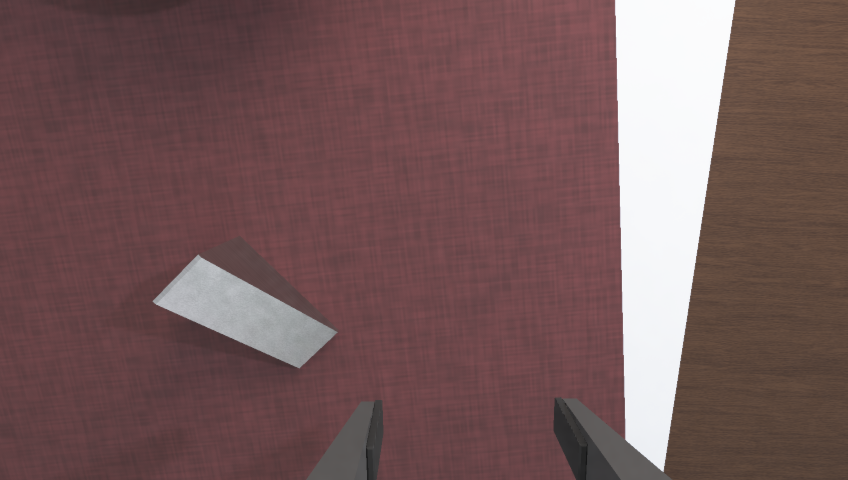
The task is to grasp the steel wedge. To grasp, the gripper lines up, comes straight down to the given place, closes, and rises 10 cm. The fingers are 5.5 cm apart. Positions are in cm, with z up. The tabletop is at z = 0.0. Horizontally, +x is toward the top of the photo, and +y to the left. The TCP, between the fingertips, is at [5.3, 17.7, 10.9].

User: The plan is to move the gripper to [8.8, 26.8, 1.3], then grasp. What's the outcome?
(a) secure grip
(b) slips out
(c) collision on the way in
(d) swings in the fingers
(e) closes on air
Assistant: c
